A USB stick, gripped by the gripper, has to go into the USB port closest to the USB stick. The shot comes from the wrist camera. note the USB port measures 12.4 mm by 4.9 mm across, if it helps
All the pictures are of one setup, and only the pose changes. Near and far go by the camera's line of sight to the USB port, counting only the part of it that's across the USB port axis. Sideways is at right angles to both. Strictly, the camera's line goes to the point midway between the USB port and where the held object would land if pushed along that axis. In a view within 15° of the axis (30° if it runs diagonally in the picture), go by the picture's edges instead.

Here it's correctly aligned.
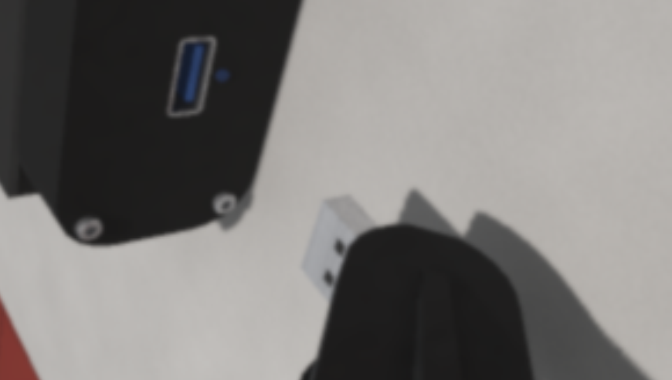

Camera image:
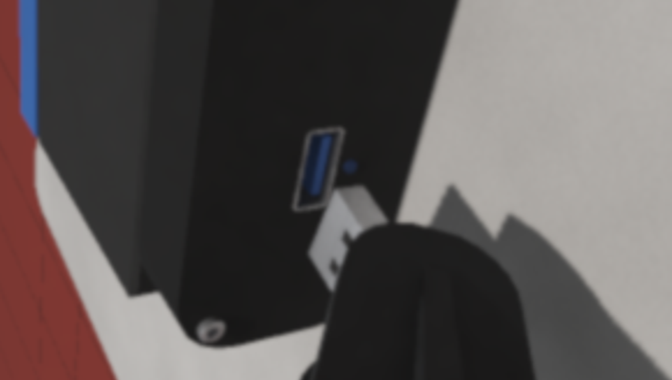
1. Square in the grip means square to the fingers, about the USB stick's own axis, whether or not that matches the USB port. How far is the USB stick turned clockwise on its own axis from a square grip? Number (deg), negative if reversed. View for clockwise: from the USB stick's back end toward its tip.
0

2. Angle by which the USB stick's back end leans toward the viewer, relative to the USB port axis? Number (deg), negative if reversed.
-7

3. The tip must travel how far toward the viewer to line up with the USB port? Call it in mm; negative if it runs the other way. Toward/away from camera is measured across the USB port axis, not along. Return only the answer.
-2.9

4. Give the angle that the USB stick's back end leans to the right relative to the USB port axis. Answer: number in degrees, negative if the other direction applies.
-6

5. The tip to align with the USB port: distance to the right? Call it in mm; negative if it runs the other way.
2.7
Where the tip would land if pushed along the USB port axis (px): x=294, y=171
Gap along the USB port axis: 11.5 mm

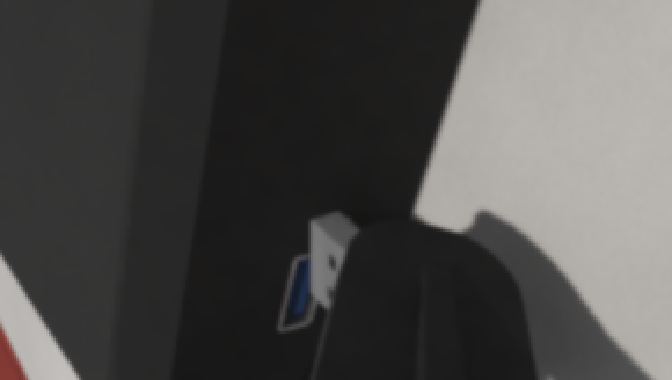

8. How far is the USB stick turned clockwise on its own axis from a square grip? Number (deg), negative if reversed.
-10

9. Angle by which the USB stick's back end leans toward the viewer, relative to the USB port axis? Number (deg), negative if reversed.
7

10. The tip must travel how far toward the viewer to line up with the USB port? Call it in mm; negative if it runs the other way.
-4.5

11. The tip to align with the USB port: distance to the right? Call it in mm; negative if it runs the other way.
-5.7
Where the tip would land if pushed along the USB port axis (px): x=320, y=248
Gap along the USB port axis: 0.9 mm

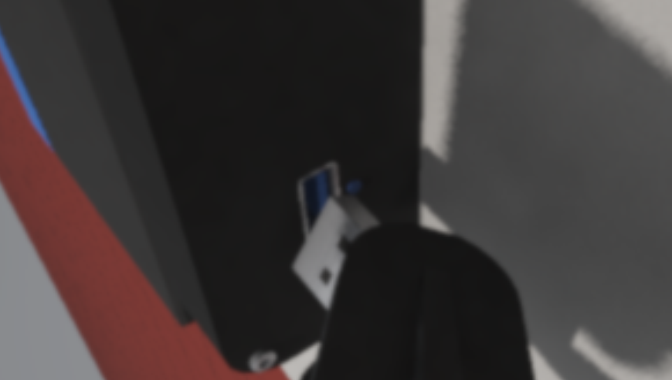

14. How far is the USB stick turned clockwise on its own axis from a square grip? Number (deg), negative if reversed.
12

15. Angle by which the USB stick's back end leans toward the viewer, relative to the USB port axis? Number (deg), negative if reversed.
0

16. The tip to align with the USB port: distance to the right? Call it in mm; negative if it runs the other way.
2.3
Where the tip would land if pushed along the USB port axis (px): x=307, y=214
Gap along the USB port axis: 3.6 mm

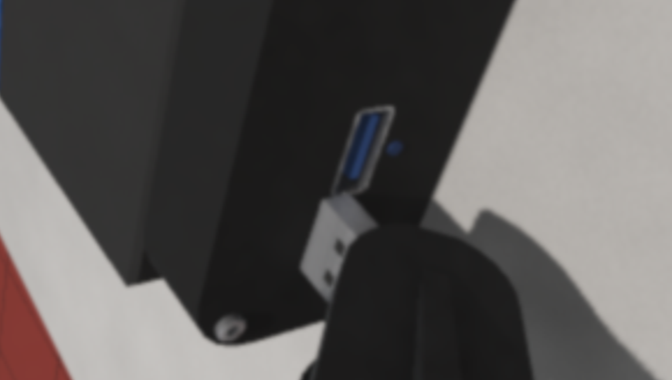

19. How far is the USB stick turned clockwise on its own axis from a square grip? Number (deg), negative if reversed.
0

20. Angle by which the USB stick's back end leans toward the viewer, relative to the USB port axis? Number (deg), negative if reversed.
0

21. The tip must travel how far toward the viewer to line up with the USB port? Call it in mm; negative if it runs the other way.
7.0

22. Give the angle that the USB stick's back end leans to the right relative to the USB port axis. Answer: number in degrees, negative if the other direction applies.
0

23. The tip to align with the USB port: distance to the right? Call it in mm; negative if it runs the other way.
10.3
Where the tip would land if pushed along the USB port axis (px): x=323, y=230
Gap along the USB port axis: 0.2 mm

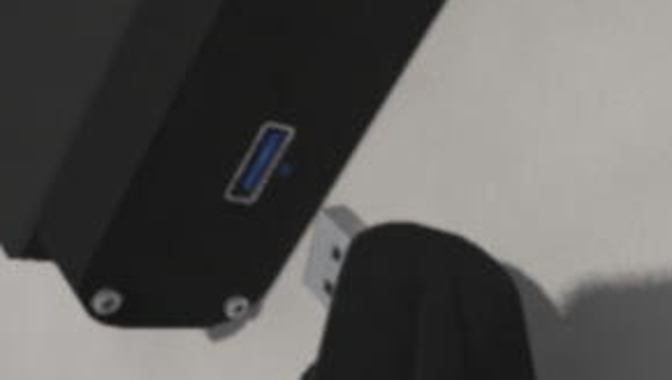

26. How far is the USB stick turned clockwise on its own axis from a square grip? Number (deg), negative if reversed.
0

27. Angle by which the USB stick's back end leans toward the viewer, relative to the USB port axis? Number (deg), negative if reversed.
4

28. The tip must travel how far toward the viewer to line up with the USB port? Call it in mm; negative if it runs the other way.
-1.8

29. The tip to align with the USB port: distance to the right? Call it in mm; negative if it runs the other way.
0.9
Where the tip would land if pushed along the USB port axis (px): x=249, y=161
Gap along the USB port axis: 19.3 mm

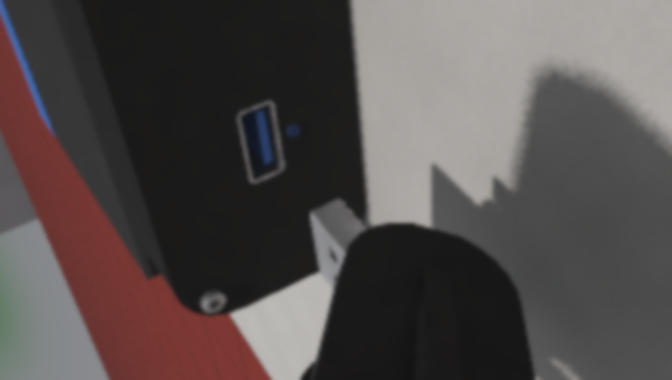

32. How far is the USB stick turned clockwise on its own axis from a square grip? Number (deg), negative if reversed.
-22

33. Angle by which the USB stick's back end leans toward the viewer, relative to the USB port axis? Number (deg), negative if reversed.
-1

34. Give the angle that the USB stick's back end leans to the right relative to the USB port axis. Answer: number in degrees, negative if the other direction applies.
-1

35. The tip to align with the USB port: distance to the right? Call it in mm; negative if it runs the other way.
1.5
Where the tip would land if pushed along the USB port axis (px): x=251, y=147
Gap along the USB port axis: 22.6 mm

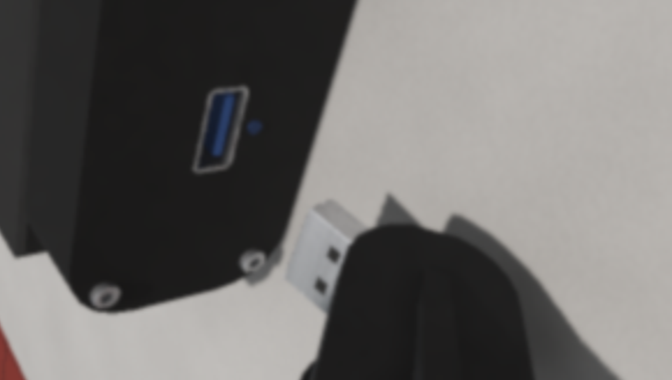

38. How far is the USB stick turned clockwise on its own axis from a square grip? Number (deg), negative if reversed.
2

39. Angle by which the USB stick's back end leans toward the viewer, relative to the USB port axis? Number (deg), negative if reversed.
-10

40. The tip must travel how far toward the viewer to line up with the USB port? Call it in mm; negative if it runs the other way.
4.2

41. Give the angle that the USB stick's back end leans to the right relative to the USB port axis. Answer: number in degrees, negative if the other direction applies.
9
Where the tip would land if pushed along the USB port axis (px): x=231, y=149
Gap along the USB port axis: 19.3 mm
